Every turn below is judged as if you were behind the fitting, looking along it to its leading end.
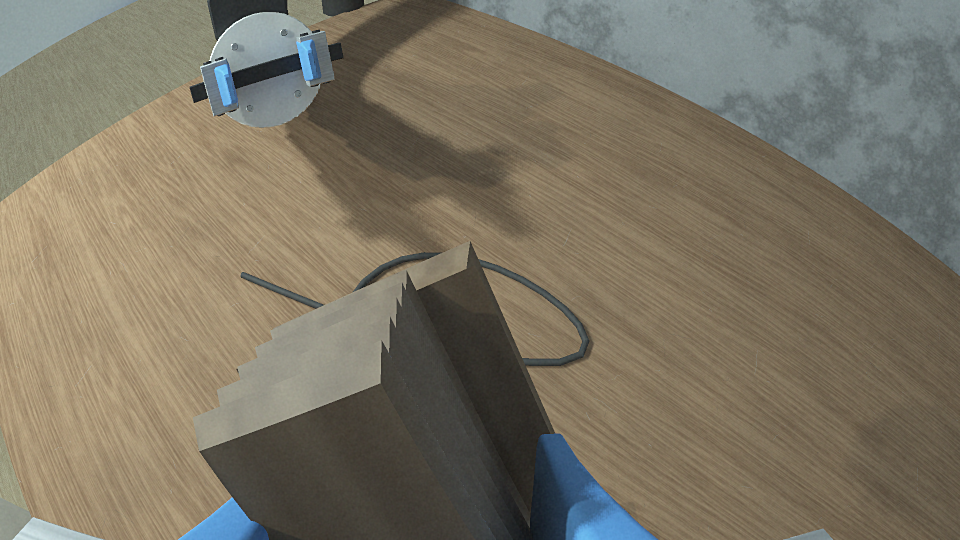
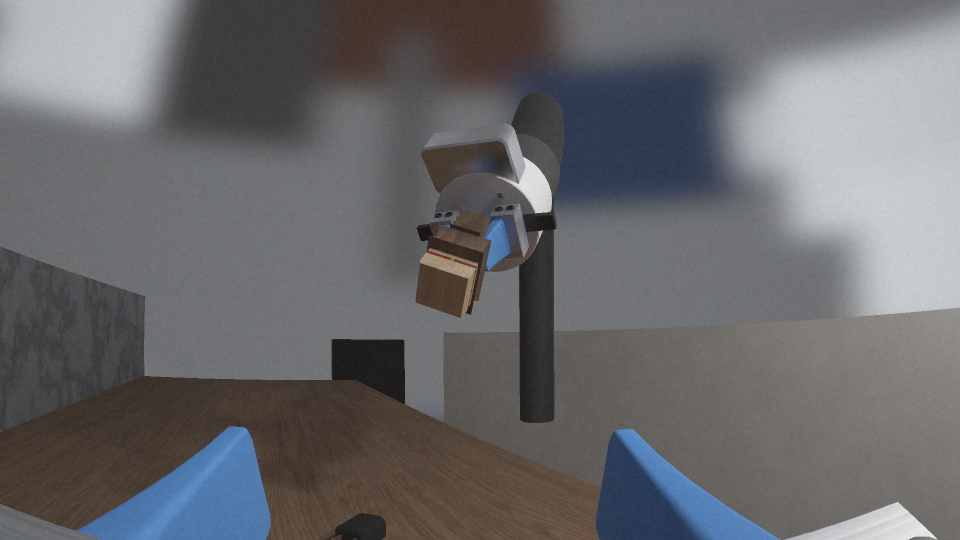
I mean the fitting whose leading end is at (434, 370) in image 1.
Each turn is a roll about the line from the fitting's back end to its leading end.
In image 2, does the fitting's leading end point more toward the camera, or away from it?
toward

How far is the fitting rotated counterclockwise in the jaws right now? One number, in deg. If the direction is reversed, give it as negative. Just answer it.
24
